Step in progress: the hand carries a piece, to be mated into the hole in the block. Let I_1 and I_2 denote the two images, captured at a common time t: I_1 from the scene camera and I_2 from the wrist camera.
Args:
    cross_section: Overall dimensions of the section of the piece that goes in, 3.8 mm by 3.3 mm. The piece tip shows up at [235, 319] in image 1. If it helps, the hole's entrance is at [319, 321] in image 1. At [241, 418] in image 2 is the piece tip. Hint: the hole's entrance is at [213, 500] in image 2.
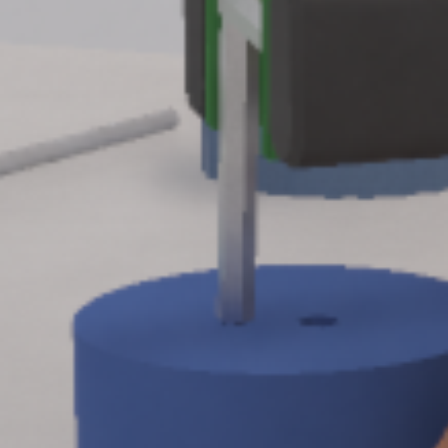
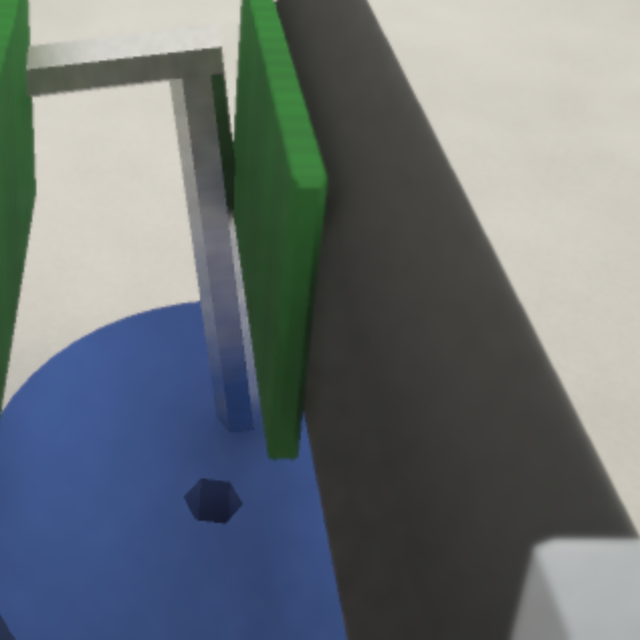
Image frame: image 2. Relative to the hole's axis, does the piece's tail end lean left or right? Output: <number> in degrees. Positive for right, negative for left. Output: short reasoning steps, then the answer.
Tip at [241, 418]
30 mm back along its center line: [197, 78]
If it were straight, that would be at [264, 77]
The difference has a component of 67.2 px left
At about 14.97 px/mm, that's 67.2 / 14.97 = 4.5 mm
Its tail end leans asin(4.5 / 30) = 9° that way, so its tip points right
So: -9

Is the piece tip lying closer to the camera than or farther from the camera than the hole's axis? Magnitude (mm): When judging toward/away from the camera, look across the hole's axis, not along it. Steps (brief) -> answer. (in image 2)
Image 2: tip at [241, 418], hole at [213, 500]
Image 1: tip at [235, 319], hole at [319, 321]
Let g be the gap along the axis, d the offset away from image 2's camera, and s the offset to the right in image 2
s ≈ 1.7 mm
In image 2 it looks 6.1 mm out along the axis: 0.67 g + 0.75 d - 0.01 s = 6.1
In image 1 it looks 0.3 mm out along the axis: 0.97 g - 0.06 d + 0.25 s = 0.3
Solving: g = 0.4 mm, d = 7.8 mm
So: 7.8 mm farther

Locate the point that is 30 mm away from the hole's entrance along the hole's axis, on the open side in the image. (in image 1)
[315, 17]

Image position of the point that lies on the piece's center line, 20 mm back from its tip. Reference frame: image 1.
[238, 125]

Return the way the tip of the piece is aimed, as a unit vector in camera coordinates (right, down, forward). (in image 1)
[-0.04, 0.95, 0.30]

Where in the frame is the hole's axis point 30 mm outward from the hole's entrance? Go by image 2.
[233, 140]

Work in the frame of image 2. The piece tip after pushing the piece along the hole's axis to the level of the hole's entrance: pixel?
[240, 421]

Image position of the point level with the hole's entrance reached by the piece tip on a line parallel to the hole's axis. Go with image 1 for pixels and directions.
[235, 322]

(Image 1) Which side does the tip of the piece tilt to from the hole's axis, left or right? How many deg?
2° left

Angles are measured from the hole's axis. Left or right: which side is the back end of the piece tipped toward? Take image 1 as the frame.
Right

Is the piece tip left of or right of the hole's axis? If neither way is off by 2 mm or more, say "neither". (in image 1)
Left
